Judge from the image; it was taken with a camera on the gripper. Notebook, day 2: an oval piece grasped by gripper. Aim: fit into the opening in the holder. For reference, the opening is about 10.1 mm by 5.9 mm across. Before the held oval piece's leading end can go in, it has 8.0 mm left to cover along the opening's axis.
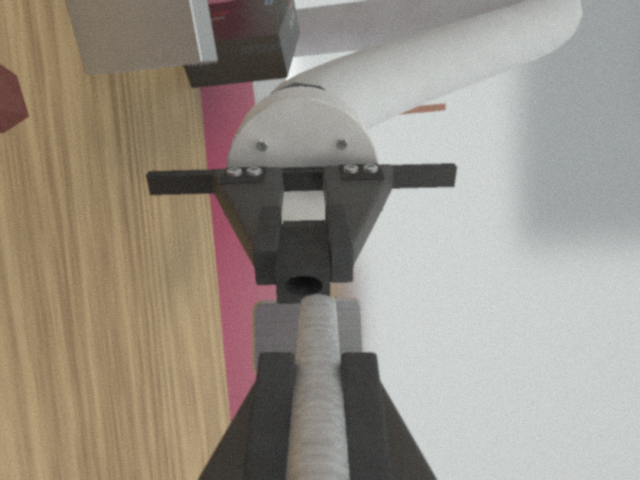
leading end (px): (318, 302)
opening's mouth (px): (303, 286)
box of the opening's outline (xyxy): [284, 276, 321, 295]
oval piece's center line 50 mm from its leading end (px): (317, 458)
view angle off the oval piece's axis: 27°
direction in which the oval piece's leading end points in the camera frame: [0.00, -0.32, 0.95]
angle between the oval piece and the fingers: 18°
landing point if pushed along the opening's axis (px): (317, 288)
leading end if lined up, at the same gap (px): (302, 300)
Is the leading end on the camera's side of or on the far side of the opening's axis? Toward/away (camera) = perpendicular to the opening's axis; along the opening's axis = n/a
far side
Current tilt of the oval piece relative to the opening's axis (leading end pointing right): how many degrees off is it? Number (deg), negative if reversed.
1
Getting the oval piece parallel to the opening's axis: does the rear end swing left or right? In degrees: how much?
right, 1°
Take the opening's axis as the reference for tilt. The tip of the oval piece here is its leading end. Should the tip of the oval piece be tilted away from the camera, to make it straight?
No
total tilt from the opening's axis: 2°
